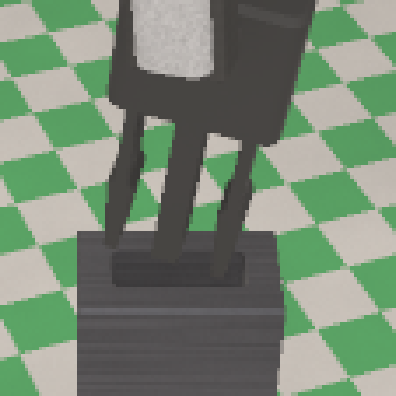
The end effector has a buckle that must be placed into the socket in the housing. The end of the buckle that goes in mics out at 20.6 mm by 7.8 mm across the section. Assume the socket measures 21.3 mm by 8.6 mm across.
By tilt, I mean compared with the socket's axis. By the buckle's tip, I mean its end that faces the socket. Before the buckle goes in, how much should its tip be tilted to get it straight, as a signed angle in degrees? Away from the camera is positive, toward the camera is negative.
-8°
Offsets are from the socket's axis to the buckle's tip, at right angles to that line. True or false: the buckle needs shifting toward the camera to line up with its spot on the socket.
False
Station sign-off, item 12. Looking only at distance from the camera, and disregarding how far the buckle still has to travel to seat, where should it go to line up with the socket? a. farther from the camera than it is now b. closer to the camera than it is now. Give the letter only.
a
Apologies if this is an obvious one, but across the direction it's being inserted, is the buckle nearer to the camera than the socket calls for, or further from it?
nearer
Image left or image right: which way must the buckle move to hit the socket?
Image right
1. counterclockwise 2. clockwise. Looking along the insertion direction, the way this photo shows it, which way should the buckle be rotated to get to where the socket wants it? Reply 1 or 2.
1
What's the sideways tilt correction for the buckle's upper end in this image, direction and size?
Left, 6°
